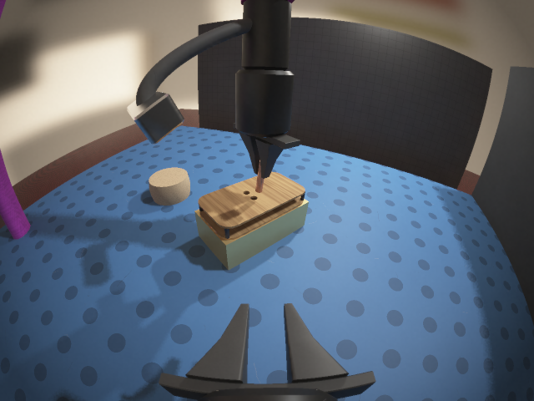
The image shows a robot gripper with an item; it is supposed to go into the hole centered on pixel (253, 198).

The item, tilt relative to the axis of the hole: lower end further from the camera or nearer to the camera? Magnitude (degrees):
2 degrees further

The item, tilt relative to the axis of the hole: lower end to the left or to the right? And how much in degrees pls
5 degrees left

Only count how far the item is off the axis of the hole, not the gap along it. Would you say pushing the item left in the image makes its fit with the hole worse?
No
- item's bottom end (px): (258, 190)
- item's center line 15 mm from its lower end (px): (260, 179)
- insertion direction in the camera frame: [-0.06, 0.83, 0.56]
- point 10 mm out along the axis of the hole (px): (254, 190)
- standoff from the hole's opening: 10.1 mm
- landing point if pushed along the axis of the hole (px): (258, 198)
